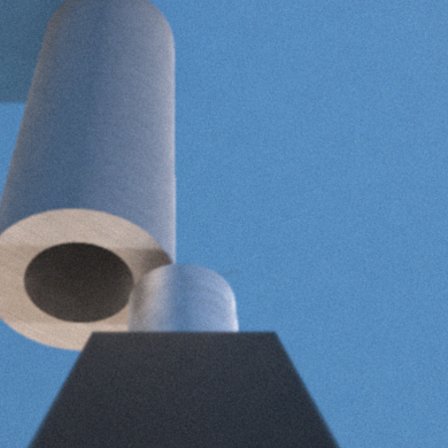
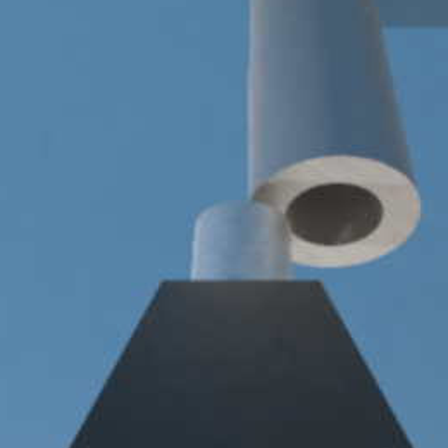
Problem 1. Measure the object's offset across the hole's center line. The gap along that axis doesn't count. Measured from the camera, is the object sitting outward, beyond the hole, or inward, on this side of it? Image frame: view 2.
Inward
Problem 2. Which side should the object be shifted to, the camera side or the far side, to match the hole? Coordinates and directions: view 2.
The far side, 1.1 mm.
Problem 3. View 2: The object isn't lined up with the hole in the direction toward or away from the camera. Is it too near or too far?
Too near
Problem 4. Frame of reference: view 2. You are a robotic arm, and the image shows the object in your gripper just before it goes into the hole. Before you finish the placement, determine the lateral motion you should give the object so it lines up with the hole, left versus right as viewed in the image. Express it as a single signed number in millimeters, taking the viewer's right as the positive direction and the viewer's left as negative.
+8.3 mm
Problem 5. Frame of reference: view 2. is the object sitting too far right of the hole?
no
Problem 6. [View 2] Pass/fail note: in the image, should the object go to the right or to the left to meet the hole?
To the right
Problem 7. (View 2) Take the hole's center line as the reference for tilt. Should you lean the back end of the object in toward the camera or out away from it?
toward
